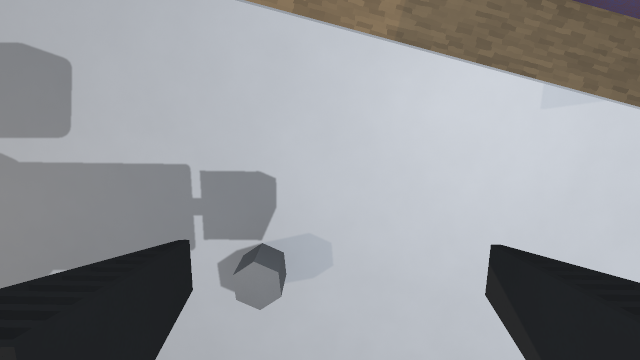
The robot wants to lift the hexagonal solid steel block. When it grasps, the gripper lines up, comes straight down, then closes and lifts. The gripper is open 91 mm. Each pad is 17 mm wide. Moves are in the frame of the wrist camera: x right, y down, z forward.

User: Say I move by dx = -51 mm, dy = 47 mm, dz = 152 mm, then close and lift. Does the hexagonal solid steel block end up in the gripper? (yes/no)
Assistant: yes

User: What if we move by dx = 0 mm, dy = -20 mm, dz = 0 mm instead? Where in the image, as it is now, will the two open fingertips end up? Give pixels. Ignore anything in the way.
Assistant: [191, 201] and [487, 205]

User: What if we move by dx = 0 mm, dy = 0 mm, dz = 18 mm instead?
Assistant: [208, 253] and [464, 257]

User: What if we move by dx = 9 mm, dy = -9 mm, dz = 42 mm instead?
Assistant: [246, 221] and [462, 225]

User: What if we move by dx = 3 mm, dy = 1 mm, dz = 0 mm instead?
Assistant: [202, 268] and [499, 273]
